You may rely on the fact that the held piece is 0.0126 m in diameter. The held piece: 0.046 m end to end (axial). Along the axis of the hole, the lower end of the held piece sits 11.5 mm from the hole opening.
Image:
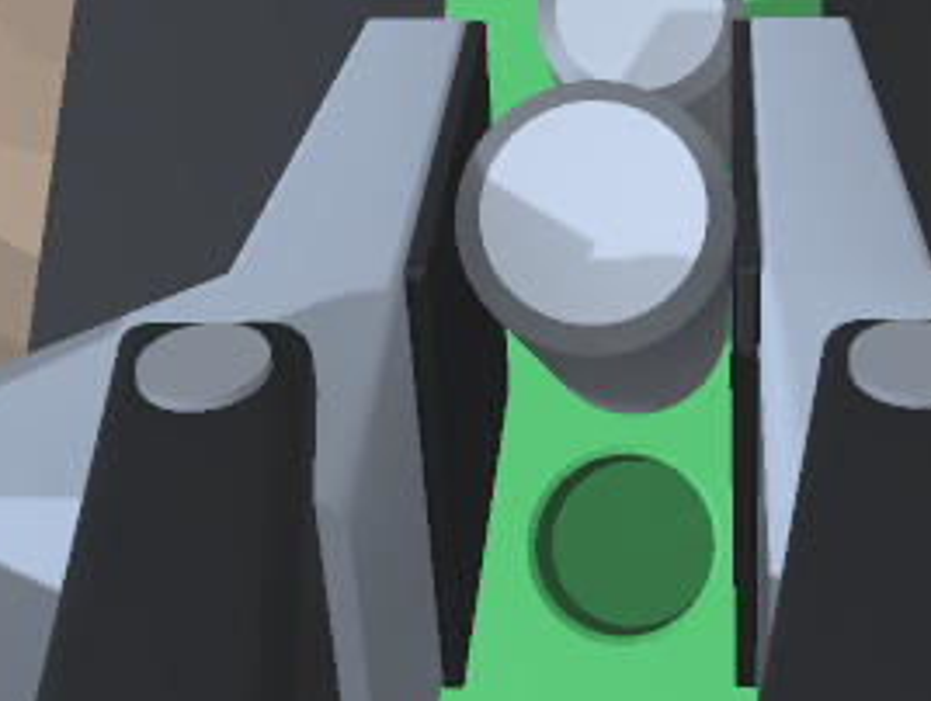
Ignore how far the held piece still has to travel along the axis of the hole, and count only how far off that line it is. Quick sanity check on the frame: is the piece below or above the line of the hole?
Above

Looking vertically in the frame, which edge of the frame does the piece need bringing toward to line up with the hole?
The bottom edge

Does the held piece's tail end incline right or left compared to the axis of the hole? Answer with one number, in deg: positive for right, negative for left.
0

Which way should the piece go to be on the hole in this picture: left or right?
left
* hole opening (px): (624, 544)
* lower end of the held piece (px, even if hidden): (634, 322)
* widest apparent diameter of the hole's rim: 184 px
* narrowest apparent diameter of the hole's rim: 178 px
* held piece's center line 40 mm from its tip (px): (601, 232)
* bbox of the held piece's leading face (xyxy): [560, 249, 708, 397]
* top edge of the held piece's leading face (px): (635, 249)
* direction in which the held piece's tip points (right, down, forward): [-0.01, 0.20, 0.98]
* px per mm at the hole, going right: 13.9
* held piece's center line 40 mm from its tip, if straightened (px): (601, 232)
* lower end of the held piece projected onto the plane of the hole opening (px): (641, 339)
